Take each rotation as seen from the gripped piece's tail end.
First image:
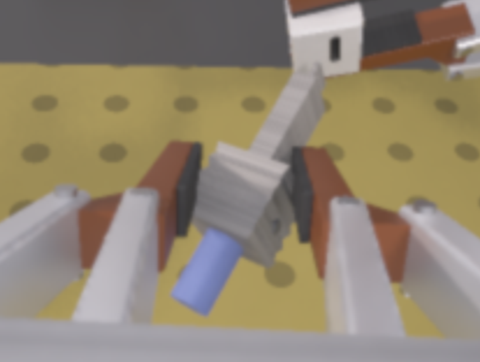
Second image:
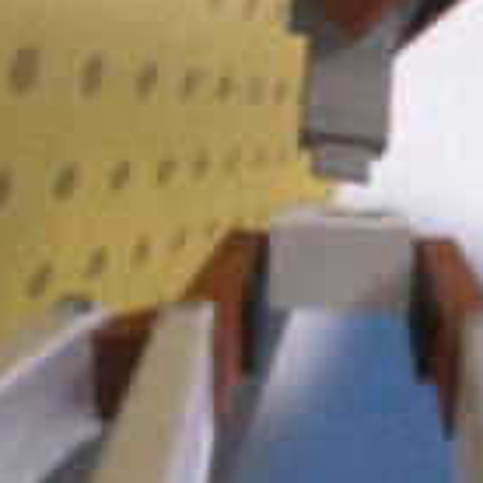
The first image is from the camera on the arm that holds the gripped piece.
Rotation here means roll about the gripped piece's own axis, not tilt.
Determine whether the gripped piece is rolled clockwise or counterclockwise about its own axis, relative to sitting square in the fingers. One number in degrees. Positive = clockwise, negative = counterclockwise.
-19.1
